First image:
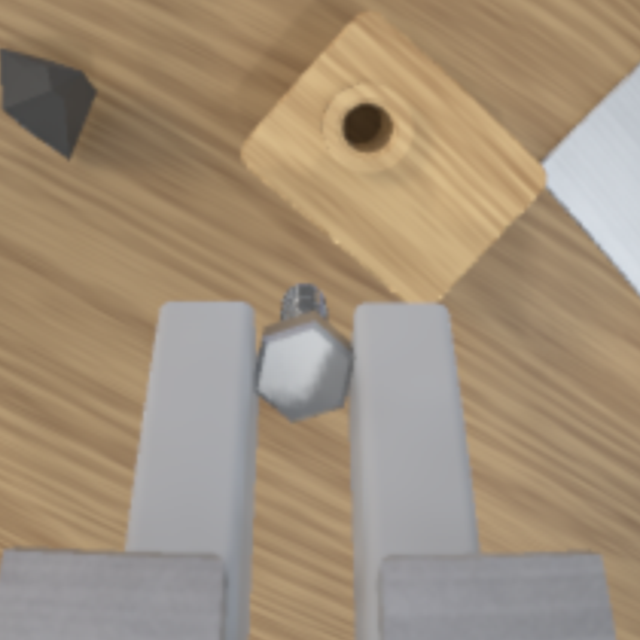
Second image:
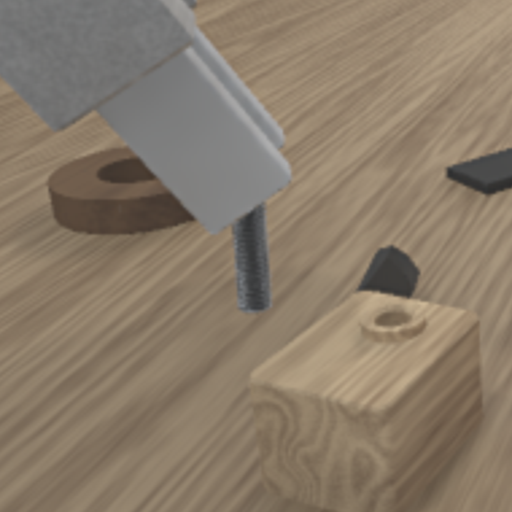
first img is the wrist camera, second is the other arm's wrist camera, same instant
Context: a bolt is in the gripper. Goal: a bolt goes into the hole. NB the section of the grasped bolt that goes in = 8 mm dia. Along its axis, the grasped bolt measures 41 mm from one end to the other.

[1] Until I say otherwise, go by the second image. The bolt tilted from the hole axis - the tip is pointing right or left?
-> Left
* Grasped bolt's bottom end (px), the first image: (304, 303)
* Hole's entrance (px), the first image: (368, 128)
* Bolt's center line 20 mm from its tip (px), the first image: (303, 332)
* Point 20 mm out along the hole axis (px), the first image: (378, 135)
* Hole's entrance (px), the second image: (392, 315)
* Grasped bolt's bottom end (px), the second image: (255, 306)
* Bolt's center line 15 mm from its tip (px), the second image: (251, 250)
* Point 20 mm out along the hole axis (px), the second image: (387, 241)
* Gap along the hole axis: 2.6 mm
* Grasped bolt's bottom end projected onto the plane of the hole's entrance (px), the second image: (256, 316)
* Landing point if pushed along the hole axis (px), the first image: (304, 299)
